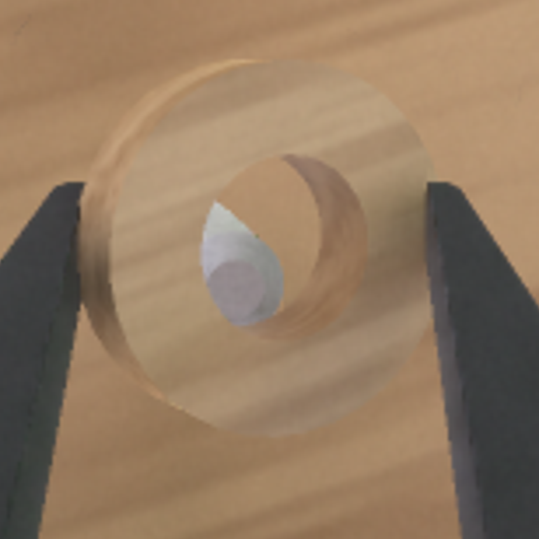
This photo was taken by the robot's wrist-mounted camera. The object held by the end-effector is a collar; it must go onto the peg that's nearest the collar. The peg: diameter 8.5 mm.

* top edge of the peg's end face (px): x=235, y=259
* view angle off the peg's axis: 12.9°
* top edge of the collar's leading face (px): x=240, y=59
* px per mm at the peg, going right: 12.7
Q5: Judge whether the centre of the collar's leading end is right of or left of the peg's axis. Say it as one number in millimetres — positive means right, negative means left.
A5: -0.2
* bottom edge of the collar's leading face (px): x=244, y=414
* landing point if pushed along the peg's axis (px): x=231, y=227
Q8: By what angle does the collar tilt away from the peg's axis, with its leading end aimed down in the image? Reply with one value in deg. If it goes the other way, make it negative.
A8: +1.1
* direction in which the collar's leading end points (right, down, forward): [-0.45, -0.02, 0.89]
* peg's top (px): x=235, y=289
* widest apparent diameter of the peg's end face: 59 px
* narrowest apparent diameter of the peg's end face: 57 px
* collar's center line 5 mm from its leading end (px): x=272, y=244
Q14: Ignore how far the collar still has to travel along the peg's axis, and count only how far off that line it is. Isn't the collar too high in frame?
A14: Yes
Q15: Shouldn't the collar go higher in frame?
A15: No
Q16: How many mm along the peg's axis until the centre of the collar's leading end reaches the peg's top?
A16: Can't tell exactly from nearly end-on: about 0 to 11 mm. A look from the side would help.
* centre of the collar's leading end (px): x=242, y=237
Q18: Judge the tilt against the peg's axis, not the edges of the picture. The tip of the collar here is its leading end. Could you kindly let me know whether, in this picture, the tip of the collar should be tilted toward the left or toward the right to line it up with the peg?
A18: The tip should be tilted toward the right.
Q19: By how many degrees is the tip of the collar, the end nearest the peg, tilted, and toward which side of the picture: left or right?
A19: 16.9° to the left
